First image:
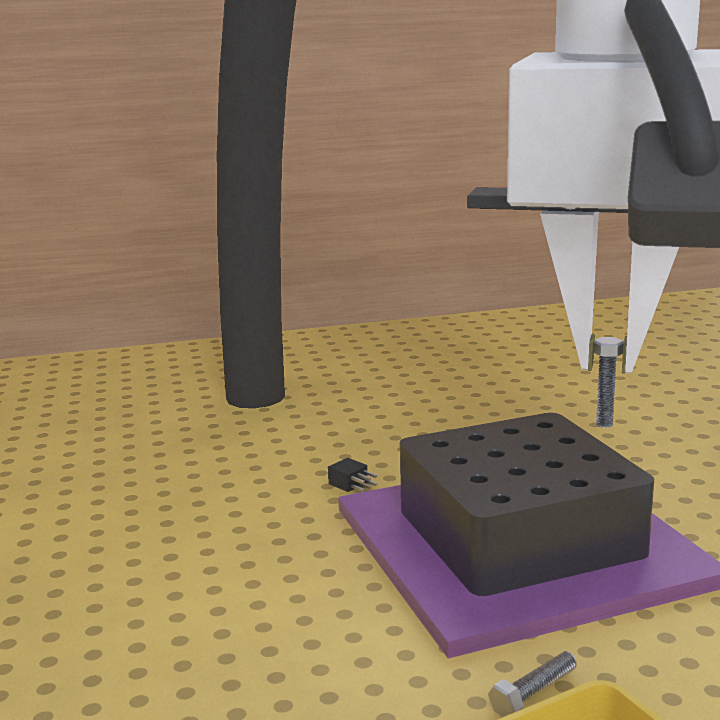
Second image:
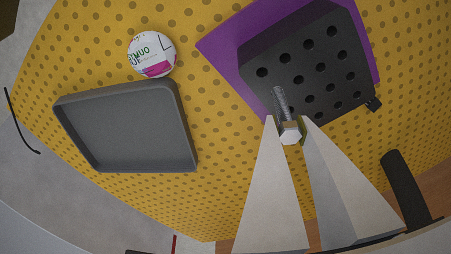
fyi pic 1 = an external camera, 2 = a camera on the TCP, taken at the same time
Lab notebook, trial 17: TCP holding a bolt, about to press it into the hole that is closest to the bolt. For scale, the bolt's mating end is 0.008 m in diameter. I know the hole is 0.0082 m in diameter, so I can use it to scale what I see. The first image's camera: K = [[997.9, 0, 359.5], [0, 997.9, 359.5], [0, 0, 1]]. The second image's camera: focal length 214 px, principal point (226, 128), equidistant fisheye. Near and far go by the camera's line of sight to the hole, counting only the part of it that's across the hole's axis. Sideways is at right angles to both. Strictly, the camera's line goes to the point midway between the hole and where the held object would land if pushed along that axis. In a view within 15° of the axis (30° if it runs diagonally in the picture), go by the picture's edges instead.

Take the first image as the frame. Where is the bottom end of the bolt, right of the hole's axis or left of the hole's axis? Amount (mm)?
6.4 mm left

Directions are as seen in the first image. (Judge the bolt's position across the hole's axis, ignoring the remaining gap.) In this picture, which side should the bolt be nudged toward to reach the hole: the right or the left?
It should be nudged toward the right.
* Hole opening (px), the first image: (615, 475)
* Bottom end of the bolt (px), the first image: (604, 424)
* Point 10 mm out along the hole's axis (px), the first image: (617, 455)
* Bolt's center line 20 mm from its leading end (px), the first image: (606, 383)
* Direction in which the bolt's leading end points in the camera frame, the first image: [0.02, 0.96, 0.29]
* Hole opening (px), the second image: (262, 72)
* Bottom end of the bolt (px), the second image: (277, 90)
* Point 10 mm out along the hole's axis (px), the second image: (264, 79)
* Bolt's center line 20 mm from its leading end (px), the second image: (283, 111)
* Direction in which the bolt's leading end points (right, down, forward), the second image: [0.00, -0.71, 0.71]
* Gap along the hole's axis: 24.9 mm
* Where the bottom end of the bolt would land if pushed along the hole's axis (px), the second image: (270, 72)
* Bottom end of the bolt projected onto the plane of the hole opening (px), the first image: (601, 473)
